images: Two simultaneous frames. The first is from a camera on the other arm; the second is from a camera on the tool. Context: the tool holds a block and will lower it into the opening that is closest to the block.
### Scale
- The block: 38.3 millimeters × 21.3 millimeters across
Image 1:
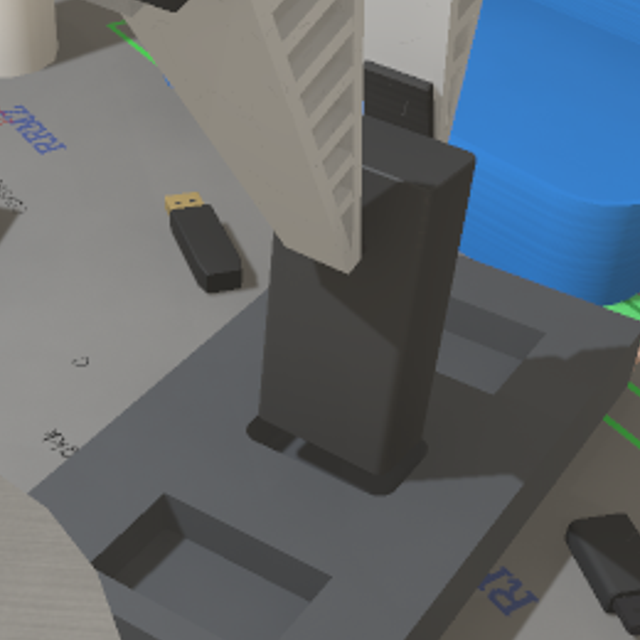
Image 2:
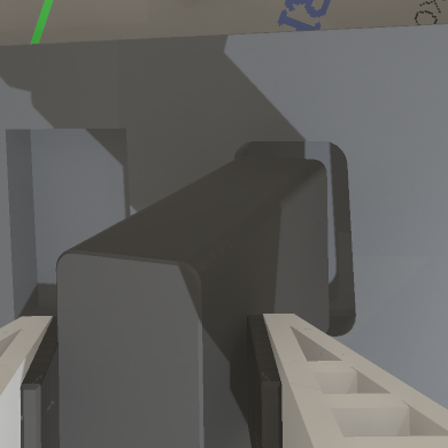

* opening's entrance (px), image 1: (336, 438)
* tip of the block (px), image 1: (339, 426)
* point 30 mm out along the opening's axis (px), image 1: (347, 343)
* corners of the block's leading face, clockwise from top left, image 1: (256, 416), (301, 379), (423, 436), (381, 477)
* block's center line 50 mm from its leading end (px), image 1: (363, 254)
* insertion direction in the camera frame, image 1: [-0.01, 0.71, 0.70]
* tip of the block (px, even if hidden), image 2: (280, 243)
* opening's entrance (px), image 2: (293, 237)
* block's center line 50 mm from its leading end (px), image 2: (199, 326)
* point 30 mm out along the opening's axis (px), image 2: (260, 279)
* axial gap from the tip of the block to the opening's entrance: 2.0 mm
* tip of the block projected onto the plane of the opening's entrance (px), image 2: (282, 240)
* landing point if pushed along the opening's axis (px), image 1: (338, 432)
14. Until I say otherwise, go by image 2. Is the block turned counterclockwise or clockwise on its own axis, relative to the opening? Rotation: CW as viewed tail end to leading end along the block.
clockwise
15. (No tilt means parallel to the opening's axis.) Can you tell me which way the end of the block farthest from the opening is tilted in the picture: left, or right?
Left
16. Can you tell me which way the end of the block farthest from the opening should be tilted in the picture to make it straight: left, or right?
Right
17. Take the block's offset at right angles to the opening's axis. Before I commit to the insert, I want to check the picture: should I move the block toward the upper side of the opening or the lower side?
Move it toward the upper side in the picture.
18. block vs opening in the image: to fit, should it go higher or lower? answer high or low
high
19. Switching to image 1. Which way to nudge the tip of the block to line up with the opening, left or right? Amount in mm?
left, 0.3 mm
